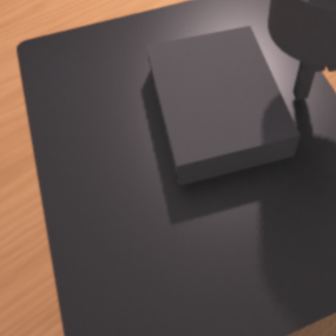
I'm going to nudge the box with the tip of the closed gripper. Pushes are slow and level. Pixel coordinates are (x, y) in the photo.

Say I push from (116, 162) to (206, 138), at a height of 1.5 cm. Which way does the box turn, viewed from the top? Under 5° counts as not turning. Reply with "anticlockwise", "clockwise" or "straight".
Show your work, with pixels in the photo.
In the photo, it goes mostly right.
The center of mass is at (217, 99).
The push's line passes below the center of mass.
Pushing right, below the center of mass, turns it counterclockwise.
Answer: anticlockwise
